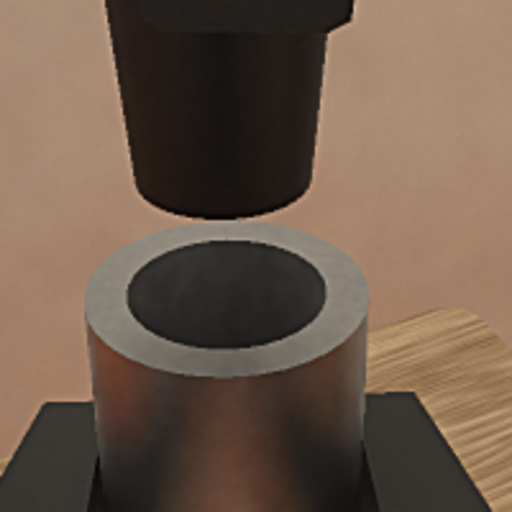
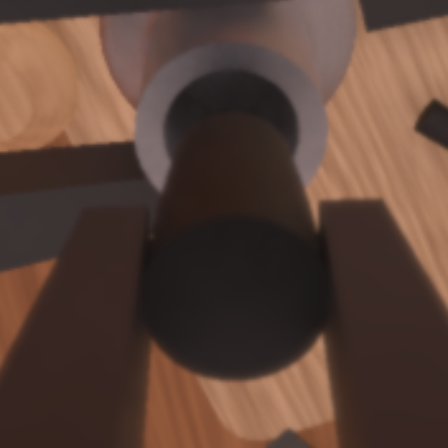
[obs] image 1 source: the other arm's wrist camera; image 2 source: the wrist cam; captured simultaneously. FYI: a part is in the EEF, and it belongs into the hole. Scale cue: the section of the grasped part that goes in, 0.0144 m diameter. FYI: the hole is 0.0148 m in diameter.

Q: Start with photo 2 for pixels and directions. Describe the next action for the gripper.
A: It's lined up and straight, so guide it straight in.
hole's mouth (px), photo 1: (226, 290)
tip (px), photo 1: (223, 176)
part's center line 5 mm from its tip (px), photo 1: (221, 110)
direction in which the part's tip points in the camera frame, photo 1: [0.01, 0.85, 0.52]
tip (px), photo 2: (232, 169)
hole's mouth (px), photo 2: (231, 133)
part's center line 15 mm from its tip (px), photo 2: (234, 238)
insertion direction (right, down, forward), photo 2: [-0.04, -0.35, 0.94]
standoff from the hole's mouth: 9 mm
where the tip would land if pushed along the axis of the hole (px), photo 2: (231, 133)
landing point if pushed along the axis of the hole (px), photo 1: (226, 290)
